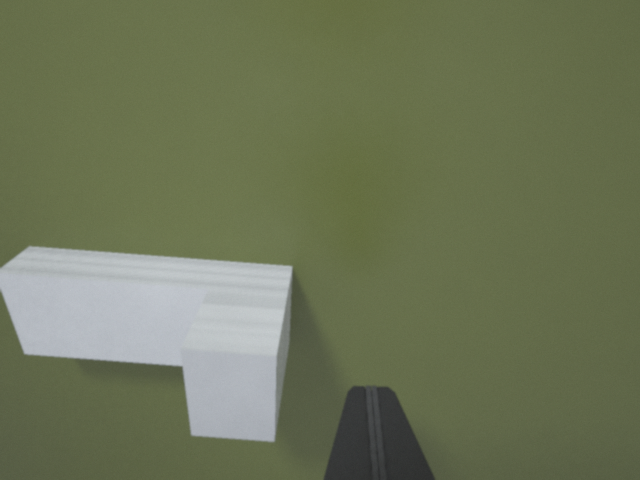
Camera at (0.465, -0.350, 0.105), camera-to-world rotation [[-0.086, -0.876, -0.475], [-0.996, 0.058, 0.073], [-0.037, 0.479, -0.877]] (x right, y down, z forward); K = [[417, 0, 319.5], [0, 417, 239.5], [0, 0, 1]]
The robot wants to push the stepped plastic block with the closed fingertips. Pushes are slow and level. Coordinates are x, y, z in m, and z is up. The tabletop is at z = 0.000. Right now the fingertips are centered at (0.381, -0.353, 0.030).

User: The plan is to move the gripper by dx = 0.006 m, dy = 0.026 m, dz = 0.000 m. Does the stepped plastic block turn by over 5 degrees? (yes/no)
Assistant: no

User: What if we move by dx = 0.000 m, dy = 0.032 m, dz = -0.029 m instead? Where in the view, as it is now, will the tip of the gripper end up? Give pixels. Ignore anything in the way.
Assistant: (264, 321)

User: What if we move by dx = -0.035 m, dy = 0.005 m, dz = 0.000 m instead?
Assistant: (356, 476)
